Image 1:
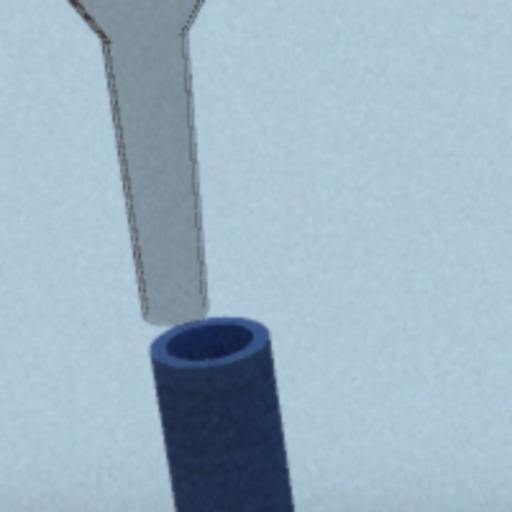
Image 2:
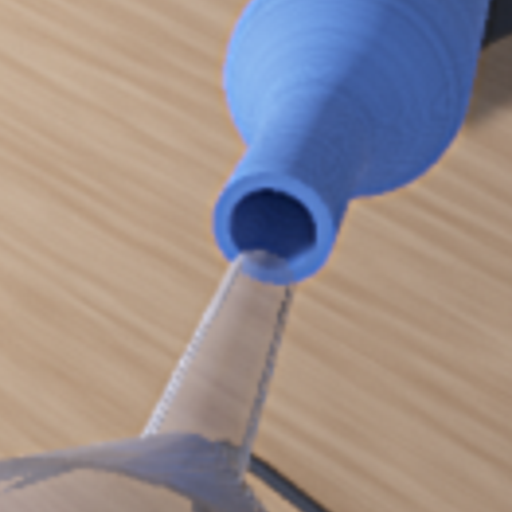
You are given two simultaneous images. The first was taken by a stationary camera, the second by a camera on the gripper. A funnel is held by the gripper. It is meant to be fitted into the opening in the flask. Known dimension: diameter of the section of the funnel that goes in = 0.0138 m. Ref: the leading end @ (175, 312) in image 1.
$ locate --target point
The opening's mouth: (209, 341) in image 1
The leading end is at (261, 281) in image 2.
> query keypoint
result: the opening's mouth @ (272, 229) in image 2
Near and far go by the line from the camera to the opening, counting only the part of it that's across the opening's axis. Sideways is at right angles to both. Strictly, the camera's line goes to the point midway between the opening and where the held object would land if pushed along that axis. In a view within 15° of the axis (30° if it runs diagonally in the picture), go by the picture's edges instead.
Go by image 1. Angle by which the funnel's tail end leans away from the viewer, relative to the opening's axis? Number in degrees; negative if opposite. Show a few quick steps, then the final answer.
If it were straight, the funnel would be seen about 67° from end-on
It's seen about 65° from end-on
Its tail end leans 67 - 65 = 2° toward the viewer, so its leading end points away from the viewer
Answer: -2
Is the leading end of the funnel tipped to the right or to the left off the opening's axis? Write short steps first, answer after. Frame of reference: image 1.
Leading end at (175, 312)
50 mm back along its center line: (143, 29)
If it were straight, that would be at (131, 27)
The difference has a component of 12.5 px to the right
At about 6.37 px/mm, that's 12.5 / 6.37 = 2.0 mm
Its tail end leans asin(2.0 / 50) = 2° that way, so its leading end points to the left
Answer: left
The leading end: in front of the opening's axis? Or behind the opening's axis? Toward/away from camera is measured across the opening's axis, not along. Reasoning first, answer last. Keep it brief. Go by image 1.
Image 1: leading end at (175, 312), opening at (209, 341)
Image 2: leading end at (261, 281), opening at (272, 229)
Let g be the gap along the axis, d the offset away from image 1's camera, and s the offset to the right in image 1
s ≈ -4.9 mm
In image 1 it looks 5.7 mm out along the axis: 0.92 g + 0.4 d = 5.7
In image 2 it looks 2.1 mm across the axis (right is positive): -1.0 d + 0.08 s = 2.1
Solving: g = 7.3 mm, d = -2.5 mm
Answer: in front
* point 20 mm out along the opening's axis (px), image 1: (193, 233)
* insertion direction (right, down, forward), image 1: [0.07, 0.91, 0.40]
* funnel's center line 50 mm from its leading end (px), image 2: (182, 484)
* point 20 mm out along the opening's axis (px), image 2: (241, 291)
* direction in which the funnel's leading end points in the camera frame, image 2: [0.22, -0.32, 0.92]
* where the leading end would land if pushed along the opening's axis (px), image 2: (272, 259)
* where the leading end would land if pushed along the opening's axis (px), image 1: (181, 352)
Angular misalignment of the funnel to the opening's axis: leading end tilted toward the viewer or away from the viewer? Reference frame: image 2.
away
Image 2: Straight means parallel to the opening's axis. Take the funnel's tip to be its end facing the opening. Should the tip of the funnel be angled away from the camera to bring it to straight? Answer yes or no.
no
